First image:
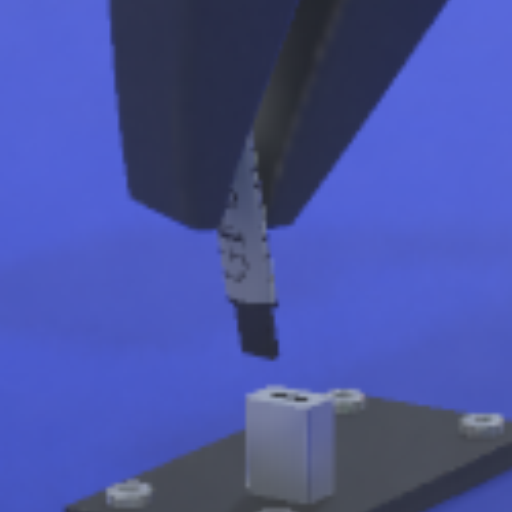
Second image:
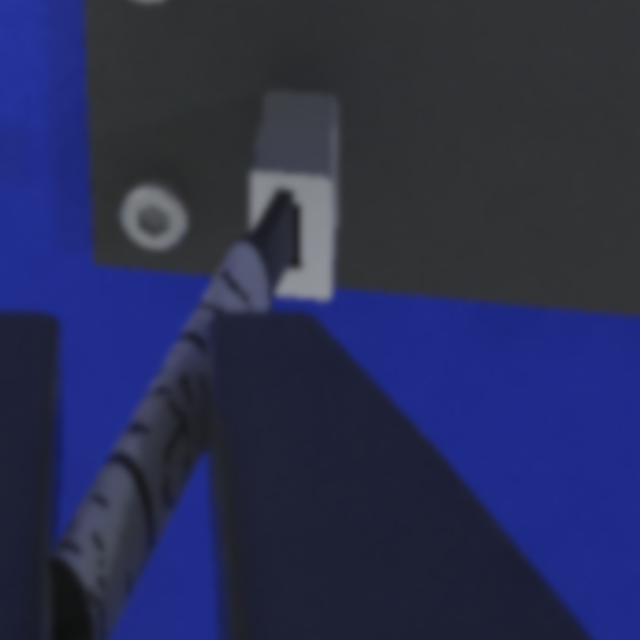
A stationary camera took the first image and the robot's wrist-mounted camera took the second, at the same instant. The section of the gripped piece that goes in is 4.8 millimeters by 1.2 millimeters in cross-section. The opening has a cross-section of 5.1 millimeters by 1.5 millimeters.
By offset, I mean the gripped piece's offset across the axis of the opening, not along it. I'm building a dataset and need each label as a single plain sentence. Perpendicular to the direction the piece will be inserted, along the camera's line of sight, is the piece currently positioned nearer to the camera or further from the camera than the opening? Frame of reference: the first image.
It is positioned further from the camera.
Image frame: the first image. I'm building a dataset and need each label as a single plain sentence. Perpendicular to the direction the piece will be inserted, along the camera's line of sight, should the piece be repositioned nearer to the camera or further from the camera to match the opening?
It should be repositioned nearer to the camera.
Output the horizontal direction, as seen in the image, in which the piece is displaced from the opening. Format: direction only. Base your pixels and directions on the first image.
left
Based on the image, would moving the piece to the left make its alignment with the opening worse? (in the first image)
Yes
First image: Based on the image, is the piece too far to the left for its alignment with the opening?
Yes
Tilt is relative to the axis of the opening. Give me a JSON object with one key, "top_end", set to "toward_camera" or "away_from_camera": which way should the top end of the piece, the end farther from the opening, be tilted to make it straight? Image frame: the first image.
{"top_end": "away_from_camera"}
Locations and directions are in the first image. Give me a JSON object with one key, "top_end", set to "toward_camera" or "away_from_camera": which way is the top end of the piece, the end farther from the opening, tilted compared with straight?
{"top_end": "toward_camera"}
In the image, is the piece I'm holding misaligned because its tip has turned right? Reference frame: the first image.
Yes
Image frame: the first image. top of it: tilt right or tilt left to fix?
right
